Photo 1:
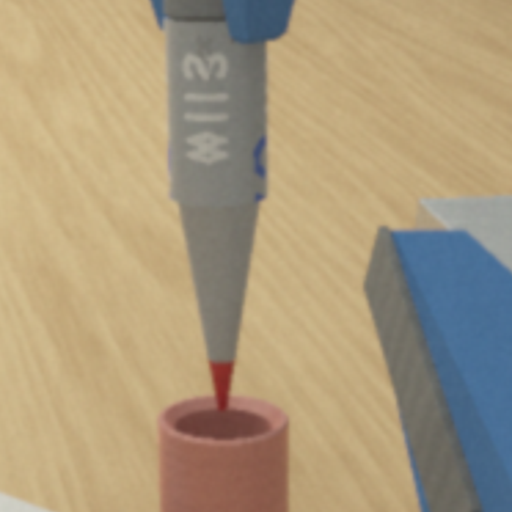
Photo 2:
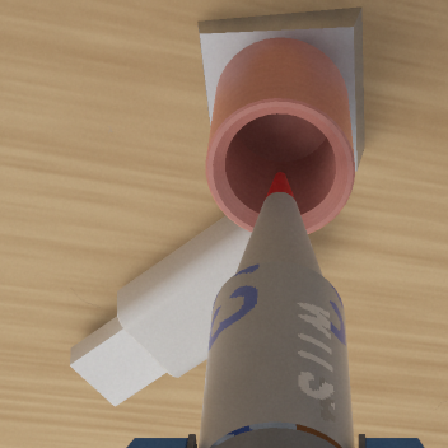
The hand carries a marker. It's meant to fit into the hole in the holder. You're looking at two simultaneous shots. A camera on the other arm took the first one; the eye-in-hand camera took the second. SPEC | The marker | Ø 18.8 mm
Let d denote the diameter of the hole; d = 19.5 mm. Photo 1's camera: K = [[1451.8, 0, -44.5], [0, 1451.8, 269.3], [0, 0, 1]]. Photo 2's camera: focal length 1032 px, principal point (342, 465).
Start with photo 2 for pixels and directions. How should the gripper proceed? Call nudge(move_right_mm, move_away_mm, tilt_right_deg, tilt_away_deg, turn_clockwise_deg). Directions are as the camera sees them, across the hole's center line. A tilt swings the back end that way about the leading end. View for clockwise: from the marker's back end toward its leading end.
nudge(0.0, 0.0, 0, 0, 0)
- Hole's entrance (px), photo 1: (222, 417)
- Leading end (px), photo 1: (222, 409)
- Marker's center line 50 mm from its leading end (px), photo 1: (218, 163)
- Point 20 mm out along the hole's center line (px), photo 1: (221, 322)
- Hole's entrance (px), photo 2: (280, 172)
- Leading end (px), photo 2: (280, 177)
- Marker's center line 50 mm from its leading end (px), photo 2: (278, 345)
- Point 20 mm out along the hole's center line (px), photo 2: (279, 229)
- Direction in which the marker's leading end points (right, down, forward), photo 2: [-0.04, -0.67, 0.74]
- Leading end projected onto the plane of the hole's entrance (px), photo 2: (280, 172)
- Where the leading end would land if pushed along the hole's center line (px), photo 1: (222, 417)

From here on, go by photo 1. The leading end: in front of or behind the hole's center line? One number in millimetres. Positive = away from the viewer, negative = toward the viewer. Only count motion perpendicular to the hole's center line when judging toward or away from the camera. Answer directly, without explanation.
0.0
